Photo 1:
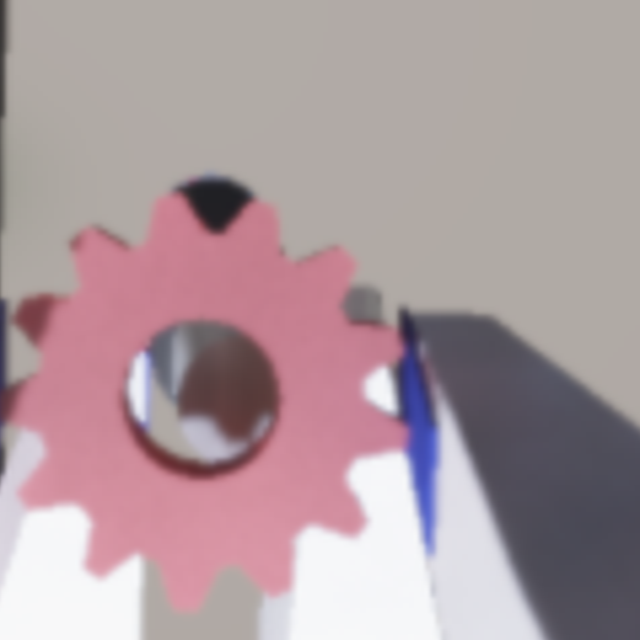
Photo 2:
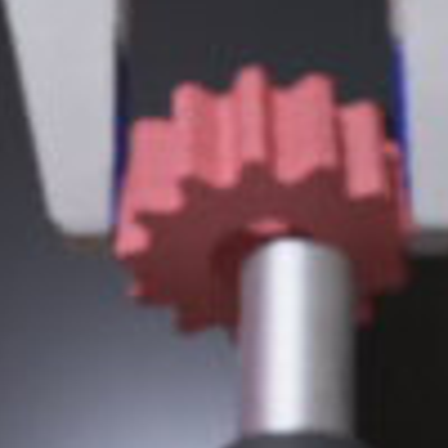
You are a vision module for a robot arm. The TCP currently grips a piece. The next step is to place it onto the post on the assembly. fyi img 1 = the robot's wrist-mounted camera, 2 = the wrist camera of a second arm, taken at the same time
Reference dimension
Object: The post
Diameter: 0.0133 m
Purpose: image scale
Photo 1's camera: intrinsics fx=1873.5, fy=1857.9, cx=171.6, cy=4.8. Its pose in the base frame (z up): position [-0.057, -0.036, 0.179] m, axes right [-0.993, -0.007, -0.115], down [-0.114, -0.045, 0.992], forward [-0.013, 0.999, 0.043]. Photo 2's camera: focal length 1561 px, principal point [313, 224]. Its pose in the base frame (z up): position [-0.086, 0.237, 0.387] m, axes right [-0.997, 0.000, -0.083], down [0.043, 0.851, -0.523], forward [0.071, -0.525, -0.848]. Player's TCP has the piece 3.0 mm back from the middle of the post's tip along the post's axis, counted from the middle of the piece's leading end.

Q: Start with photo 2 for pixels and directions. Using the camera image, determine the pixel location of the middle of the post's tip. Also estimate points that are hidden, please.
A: [297, 272]
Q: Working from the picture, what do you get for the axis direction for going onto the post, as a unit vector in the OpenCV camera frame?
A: [0.00, 0.84, -0.54]
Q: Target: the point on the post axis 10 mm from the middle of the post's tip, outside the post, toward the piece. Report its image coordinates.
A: [298, 203]
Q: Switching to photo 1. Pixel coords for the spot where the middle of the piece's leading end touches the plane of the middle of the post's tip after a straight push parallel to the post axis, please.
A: [204, 379]
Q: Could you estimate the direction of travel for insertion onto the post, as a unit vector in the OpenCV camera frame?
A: [-0.01, -0.02, 1.00]
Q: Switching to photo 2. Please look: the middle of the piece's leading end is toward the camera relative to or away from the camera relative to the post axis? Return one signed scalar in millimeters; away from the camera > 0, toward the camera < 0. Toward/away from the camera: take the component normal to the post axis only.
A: 2
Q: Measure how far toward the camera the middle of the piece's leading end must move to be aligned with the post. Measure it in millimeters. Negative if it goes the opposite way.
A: 2
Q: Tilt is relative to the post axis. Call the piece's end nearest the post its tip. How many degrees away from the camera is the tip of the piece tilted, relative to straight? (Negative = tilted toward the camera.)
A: -9°
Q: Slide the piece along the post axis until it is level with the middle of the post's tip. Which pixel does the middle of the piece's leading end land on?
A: [264, 281]
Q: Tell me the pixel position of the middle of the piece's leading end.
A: [265, 260]
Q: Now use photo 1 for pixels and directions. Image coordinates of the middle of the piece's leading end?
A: [205, 386]
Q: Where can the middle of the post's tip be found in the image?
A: [245, 402]
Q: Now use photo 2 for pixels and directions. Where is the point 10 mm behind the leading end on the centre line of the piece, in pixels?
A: [262, 200]
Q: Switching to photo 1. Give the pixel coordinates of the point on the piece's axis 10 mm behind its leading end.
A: [202, 394]
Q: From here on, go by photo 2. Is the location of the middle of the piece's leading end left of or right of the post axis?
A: left
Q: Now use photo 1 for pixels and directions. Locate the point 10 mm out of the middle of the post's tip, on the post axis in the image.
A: [250, 427]
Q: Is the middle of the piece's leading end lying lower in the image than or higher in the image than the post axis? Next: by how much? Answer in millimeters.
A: higher, 2 mm
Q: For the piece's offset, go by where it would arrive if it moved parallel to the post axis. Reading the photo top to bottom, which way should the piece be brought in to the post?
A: Toward the bottom
